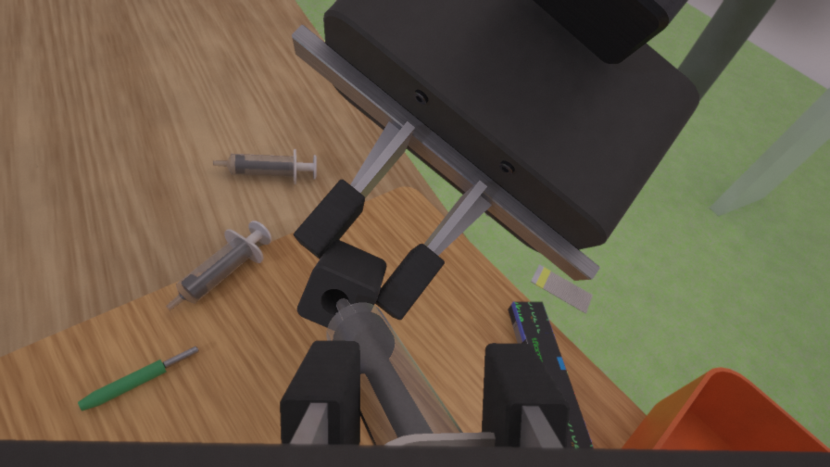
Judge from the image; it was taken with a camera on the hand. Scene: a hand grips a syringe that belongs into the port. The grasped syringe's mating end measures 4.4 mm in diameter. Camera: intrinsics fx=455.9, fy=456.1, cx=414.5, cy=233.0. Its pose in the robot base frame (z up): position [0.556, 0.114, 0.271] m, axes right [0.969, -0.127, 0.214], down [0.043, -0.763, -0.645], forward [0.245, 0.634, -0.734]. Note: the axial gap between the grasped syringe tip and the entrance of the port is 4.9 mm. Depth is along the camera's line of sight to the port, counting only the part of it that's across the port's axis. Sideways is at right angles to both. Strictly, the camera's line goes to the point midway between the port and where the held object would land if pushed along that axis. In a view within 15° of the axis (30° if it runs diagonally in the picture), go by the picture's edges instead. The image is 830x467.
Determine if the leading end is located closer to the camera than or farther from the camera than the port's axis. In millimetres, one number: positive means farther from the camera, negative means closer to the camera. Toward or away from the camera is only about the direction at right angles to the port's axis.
-3.2

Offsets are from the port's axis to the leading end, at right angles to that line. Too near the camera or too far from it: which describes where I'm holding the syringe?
Too near the camera.

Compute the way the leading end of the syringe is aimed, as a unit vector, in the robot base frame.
[-0.21, 0.87, -0.45]

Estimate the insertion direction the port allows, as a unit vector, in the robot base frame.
[0.28, 0.84, -0.47]

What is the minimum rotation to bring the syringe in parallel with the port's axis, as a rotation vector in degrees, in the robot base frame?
[-2, -13, -25]

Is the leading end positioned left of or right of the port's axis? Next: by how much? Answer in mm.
Right, 2.2 mm

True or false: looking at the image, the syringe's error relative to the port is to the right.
True

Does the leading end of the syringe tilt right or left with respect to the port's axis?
Left

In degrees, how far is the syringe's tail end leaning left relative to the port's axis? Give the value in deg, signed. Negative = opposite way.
-27
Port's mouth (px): [335, 301]
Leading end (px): [342, 304]
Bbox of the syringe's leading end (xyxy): [336, 298, 348, 309]
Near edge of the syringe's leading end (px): [344, 298]
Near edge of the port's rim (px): [340, 290]
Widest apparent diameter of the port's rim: 29 px
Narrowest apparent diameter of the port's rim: 25 px
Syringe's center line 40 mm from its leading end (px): [396, 402]
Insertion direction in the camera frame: [0.06, -0.32, 0.95]
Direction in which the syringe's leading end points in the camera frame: [-0.41, -0.38, 0.83]
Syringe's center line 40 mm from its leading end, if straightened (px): [299, 399]
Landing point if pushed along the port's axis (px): [346, 296]
